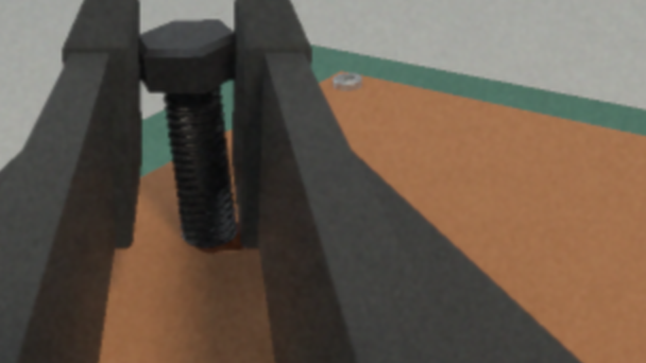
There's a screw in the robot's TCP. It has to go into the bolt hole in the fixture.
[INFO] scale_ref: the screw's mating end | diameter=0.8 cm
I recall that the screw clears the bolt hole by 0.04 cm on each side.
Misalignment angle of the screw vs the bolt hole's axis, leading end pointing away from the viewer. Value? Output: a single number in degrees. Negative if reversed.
0

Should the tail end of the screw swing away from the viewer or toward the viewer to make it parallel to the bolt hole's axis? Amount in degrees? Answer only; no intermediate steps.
0 degrees

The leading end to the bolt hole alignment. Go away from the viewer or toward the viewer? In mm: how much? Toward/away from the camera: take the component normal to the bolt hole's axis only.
Toward, 0.9 mm

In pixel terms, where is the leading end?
(209, 234)

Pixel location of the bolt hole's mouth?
(223, 237)

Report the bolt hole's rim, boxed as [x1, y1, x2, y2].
[192, 220, 255, 254]

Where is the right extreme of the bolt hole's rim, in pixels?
(255, 233)

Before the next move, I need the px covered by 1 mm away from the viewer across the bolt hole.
3.8

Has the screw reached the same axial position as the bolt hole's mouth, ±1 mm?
Yes

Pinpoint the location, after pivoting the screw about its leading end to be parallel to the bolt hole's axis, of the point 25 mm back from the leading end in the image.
(189, 66)

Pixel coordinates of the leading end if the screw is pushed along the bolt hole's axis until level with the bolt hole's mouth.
(209, 235)
